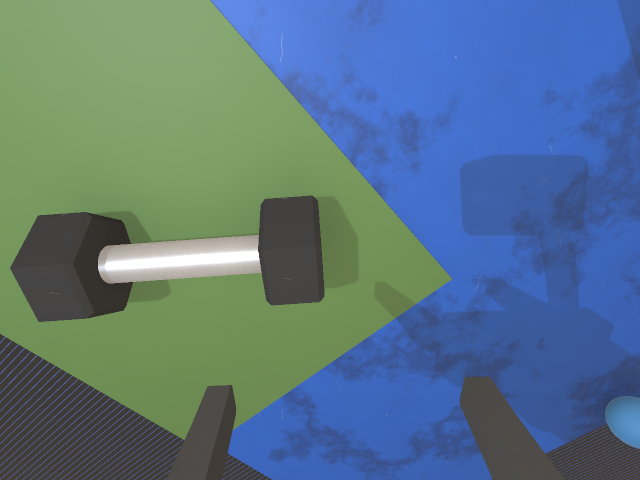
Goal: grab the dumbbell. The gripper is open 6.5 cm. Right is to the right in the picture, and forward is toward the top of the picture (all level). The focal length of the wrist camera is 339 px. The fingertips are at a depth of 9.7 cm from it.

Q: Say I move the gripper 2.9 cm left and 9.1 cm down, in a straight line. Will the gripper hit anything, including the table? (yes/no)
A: no

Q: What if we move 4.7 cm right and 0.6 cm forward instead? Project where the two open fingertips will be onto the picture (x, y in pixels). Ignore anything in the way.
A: (400, 377) and (630, 369)

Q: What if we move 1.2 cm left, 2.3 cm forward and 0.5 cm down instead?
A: (185, 322) and (427, 314)
